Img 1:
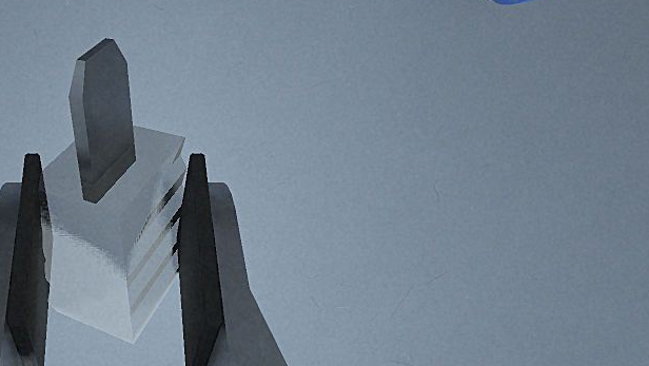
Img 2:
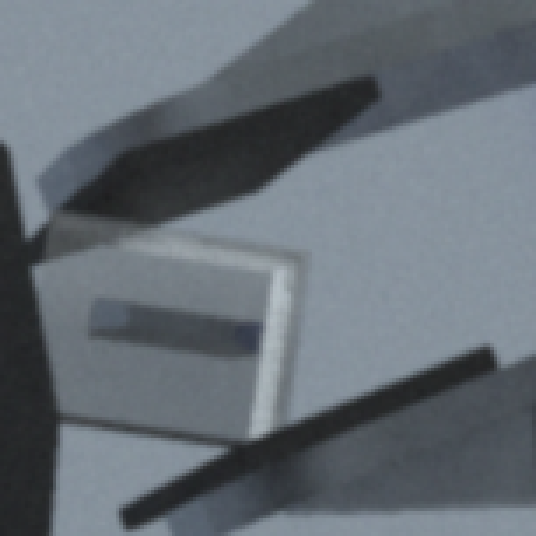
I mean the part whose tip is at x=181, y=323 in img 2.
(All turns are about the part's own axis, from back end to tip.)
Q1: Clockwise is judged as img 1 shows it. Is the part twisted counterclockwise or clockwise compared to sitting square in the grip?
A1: clockwise
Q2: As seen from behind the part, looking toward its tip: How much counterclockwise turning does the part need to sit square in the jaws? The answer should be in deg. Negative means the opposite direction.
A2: -31
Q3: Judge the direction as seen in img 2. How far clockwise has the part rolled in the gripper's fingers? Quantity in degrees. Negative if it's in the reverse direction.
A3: 31
